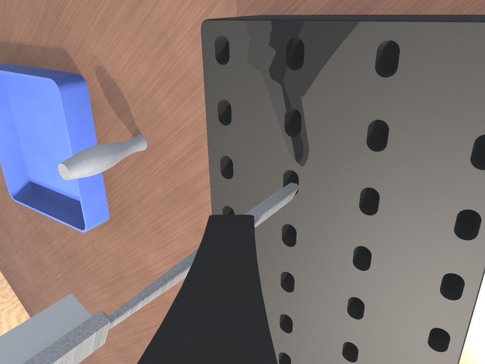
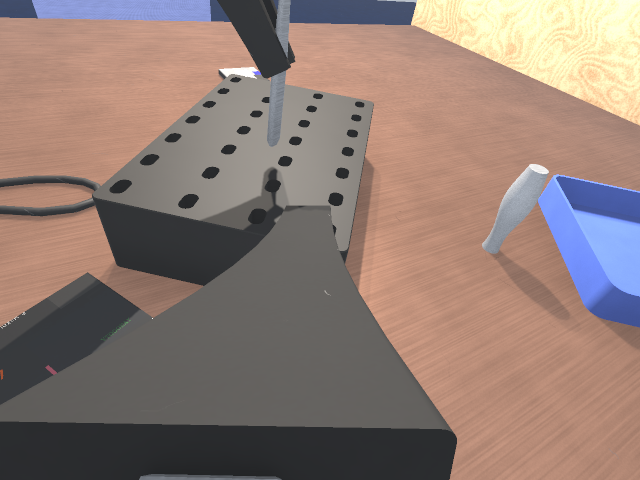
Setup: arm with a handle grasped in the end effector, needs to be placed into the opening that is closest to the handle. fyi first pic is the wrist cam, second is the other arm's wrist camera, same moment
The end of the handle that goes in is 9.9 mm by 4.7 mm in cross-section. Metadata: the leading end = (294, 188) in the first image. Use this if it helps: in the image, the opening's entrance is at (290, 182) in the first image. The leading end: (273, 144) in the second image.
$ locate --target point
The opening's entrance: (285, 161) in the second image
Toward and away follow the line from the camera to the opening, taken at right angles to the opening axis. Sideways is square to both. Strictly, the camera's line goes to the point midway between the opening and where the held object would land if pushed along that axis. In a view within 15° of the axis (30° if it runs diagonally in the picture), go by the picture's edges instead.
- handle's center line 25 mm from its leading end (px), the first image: (264, 210)
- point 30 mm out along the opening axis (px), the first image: (259, 207)
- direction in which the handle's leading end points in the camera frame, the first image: [0.58, -0.34, 0.74]
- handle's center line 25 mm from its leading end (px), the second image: (276, 106)
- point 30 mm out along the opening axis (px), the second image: (288, 117)
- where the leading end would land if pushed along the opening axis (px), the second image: (272, 161)
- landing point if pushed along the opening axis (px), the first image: (305, 179)
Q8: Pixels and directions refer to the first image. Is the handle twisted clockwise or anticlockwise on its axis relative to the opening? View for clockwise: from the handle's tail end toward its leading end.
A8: clockwise
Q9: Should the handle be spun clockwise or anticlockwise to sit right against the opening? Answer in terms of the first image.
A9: anticlockwise
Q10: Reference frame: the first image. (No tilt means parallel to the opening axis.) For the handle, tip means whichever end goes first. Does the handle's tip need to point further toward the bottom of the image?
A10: No
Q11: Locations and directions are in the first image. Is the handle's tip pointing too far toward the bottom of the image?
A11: Yes
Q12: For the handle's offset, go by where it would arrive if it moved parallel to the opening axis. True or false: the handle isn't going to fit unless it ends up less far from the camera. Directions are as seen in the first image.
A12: False
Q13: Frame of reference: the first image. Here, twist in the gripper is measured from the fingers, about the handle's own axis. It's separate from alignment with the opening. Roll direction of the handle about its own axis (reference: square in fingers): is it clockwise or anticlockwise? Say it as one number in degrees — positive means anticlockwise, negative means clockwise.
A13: -25
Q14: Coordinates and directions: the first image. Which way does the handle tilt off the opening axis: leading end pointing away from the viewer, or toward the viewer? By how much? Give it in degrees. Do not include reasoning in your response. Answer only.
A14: 1° toward
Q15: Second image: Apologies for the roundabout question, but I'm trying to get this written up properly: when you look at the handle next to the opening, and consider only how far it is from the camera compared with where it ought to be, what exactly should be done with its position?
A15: Move it farther from the camera
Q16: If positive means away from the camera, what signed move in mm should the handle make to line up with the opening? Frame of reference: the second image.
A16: +1.7 mm
